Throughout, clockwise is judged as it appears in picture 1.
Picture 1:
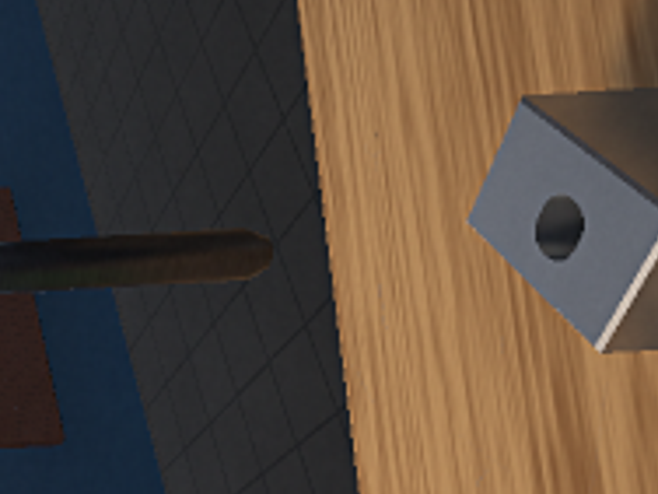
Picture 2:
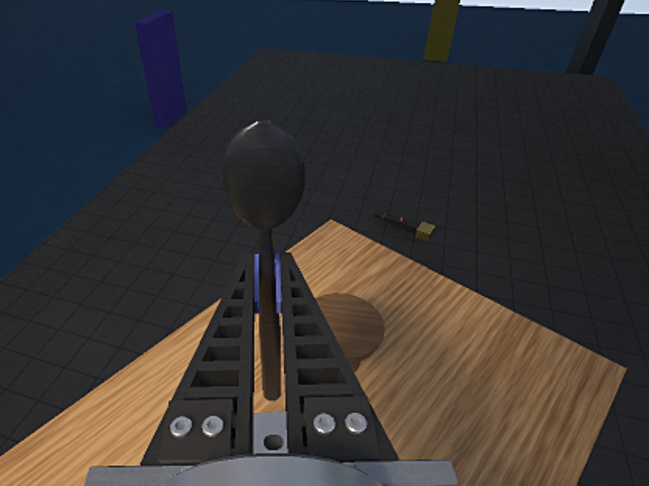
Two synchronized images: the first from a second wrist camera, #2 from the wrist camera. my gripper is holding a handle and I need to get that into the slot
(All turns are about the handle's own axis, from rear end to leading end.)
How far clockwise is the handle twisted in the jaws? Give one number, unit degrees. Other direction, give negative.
0
